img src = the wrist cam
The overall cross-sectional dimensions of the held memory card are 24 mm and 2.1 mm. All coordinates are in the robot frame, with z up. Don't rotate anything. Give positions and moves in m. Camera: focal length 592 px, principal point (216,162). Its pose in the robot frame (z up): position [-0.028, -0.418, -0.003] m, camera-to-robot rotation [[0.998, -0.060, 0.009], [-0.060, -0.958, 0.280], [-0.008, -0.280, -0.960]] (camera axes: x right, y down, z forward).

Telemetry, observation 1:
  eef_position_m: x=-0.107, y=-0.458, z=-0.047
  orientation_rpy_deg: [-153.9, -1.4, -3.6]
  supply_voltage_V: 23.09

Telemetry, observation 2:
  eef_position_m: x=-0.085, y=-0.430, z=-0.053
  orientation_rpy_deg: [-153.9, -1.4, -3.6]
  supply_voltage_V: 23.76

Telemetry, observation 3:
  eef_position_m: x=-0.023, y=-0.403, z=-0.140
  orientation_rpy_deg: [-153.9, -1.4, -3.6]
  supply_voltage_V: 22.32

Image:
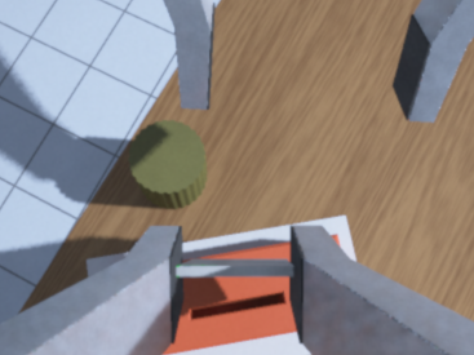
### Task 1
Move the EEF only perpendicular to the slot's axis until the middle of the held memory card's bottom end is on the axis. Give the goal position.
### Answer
x=-0.024, y=-0.413, z=-0.140

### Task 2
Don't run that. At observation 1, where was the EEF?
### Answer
x=-0.107, y=-0.458, z=-0.047
